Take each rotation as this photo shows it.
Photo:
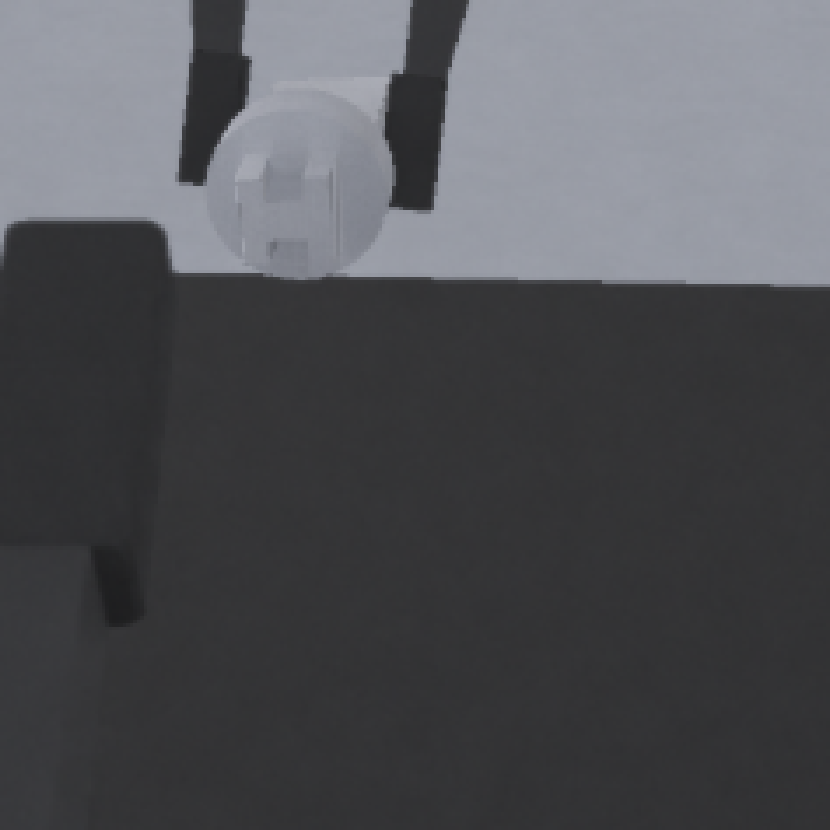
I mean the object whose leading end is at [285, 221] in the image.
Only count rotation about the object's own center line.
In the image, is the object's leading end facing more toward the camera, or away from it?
Toward
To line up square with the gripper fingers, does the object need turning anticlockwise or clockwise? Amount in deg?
9° clockwise
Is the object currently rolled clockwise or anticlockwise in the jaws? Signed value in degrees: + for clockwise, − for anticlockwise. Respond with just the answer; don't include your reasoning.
-9
